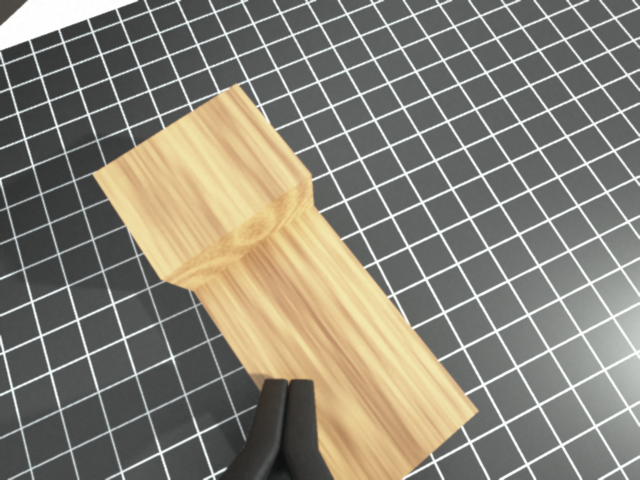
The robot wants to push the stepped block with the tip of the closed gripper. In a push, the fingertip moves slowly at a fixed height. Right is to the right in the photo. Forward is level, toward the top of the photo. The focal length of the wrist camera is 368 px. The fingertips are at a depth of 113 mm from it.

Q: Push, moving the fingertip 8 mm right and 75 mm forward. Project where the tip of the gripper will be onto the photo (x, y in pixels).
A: [316, 171]

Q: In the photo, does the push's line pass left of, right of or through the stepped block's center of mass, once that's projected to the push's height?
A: Right of it

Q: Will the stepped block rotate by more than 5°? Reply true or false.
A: true
